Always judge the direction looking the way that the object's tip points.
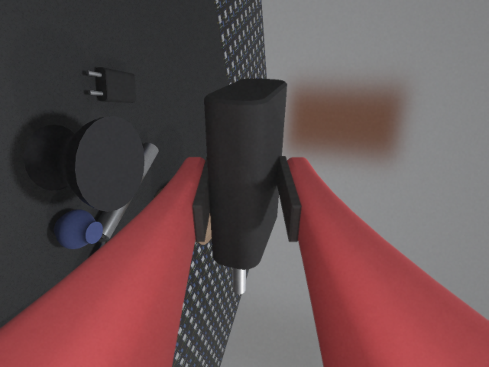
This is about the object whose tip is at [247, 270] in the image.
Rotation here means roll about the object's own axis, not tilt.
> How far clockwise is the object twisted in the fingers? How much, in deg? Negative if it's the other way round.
+17

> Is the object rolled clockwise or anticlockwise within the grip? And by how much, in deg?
17° clockwise
